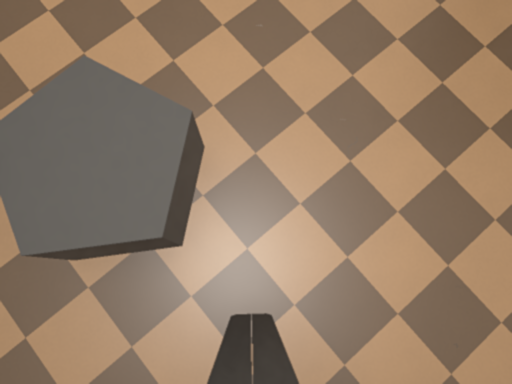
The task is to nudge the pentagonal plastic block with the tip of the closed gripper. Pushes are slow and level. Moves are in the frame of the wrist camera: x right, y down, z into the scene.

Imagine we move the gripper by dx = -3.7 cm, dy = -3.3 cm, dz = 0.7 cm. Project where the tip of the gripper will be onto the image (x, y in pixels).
[106, 183]

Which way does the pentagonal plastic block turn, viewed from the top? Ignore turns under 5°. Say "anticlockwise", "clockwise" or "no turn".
clockwise
